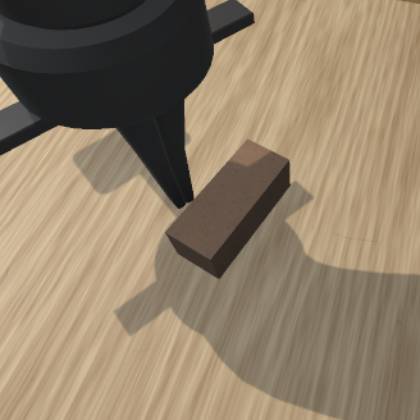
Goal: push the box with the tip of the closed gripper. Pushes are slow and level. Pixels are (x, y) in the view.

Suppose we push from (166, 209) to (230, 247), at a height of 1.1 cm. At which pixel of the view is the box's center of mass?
(233, 206)

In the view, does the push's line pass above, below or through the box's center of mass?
Below it

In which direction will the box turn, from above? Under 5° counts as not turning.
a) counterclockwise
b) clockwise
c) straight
a
